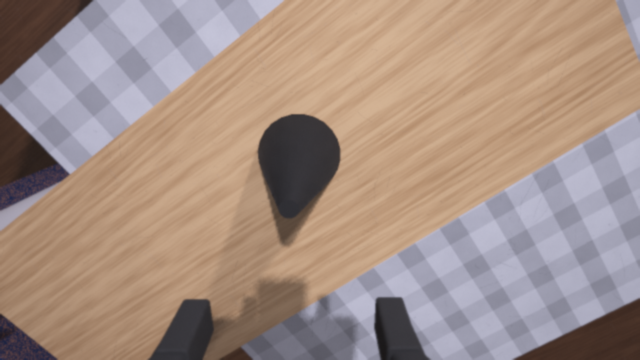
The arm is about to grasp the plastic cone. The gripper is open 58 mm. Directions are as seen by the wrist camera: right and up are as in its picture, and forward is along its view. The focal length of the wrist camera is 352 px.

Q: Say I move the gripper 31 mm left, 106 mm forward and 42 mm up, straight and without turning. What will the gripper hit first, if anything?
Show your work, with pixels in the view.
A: Path of the gripper's tip: (293, 314) to (258, 189)
Height above the table: 189 mm to 75 mm
After 100 mm, a finger hits the plastic cone at (309, 197).
Answer: The plastic cone

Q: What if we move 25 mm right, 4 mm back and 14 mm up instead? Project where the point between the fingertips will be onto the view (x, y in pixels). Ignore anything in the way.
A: (364, 278)

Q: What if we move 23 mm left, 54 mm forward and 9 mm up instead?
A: (255, 257)

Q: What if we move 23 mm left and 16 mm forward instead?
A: (239, 299)

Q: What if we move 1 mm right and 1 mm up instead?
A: (295, 311)

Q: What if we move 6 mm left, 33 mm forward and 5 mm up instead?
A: (286, 274)

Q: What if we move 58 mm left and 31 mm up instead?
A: (132, 228)
